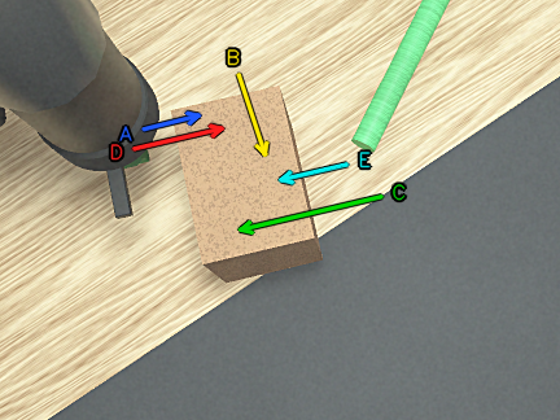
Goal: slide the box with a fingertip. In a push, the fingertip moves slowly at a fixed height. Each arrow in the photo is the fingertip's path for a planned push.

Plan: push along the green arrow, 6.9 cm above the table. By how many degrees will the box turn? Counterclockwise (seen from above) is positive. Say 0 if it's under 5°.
-38
